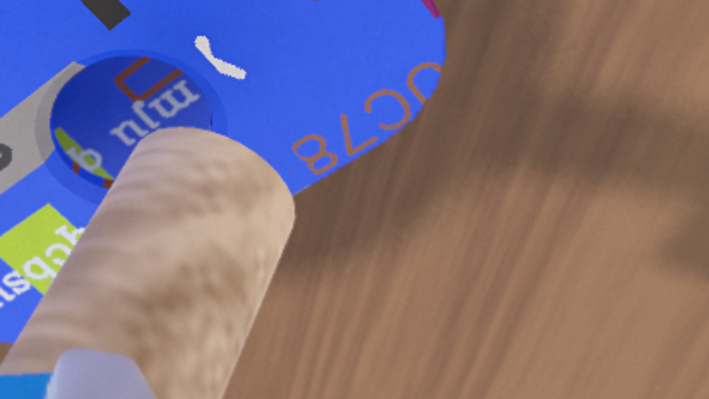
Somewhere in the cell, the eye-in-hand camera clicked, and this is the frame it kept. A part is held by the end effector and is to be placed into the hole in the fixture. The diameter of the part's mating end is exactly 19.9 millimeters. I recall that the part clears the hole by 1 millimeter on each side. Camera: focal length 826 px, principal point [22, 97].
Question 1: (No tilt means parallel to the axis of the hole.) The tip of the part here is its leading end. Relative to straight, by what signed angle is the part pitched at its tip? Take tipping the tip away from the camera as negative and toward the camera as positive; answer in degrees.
+12°
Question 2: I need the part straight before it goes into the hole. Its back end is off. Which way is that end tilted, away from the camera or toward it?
Away from the camera.
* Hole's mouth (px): [130, 134]
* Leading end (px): [209, 191]
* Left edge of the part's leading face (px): [131, 168]
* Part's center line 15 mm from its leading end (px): [158, 290]
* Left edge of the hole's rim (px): [49, 138]
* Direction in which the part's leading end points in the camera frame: [0.49, -0.63, 0.60]
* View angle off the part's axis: 52°
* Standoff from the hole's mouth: 14 mm
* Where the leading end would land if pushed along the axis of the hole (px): [200, 125]
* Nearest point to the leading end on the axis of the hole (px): [129, 200]
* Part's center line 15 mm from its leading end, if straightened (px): [220, 280]
